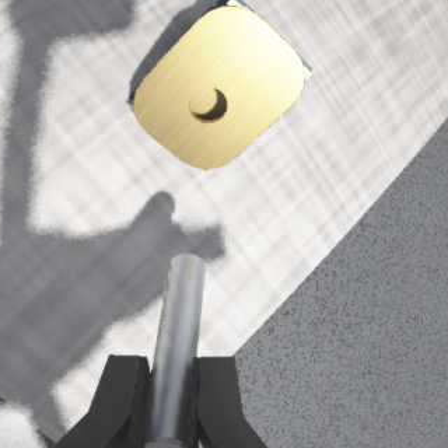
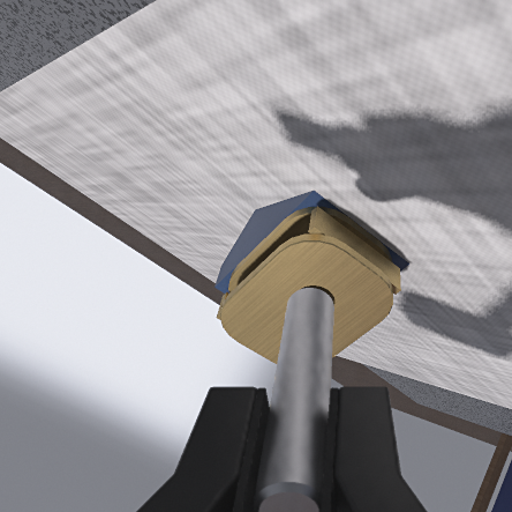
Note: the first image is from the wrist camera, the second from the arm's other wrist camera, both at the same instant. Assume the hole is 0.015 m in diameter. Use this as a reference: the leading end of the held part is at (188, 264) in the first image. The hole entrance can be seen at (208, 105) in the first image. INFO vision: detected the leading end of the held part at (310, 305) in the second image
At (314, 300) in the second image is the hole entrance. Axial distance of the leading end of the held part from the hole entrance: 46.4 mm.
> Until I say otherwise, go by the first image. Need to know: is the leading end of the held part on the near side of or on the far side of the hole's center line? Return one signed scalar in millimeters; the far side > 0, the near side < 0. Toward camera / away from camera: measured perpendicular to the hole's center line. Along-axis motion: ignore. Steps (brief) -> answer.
The first image: tip at (188, 264), hole at (208, 105)
The second image: tip at (310, 305), hole at (314, 300)
Let g be the gap along the axis, d the offset away from the first image's camera, and s the offset to the right in the first image
s ≈ 0.9 mm
In the first image it looks 52.4 mm out along the axis: 0.26 g + 0.96 d - 0.01 s = 52.4
In the second image it looks 1.4 mm out along the axis: 0.68 g - 0.73 d = 1.4
Solving: g = 47.0 mm, d = 41.9 mm
Answer: 41.9

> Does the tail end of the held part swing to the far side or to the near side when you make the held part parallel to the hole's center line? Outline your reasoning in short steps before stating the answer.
Tip at (188, 264)
50 mm back along its center line: (169, 401)
If it were straight, that would be at (174, 383)
The difference has a component of 20.6 px to the far side
At about 2.24 px/mm, that's 20.6 / 2.24 = 9.2 mm
Its tail end leans asin(9.2 / 50) = 11° that way, so its tip points to the near side
Answer: near side
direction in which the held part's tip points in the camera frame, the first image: [0.05, -0.75, 0.66]
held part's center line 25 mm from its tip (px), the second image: (304, 366)
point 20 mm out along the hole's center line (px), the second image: (309, 340)
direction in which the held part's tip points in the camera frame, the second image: [-0.03, -0.51, 0.86]
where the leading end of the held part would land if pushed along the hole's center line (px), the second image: (323, 206)
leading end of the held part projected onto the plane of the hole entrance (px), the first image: (196, 199)

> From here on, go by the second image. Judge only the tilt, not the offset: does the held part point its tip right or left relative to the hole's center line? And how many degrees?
left, 1°
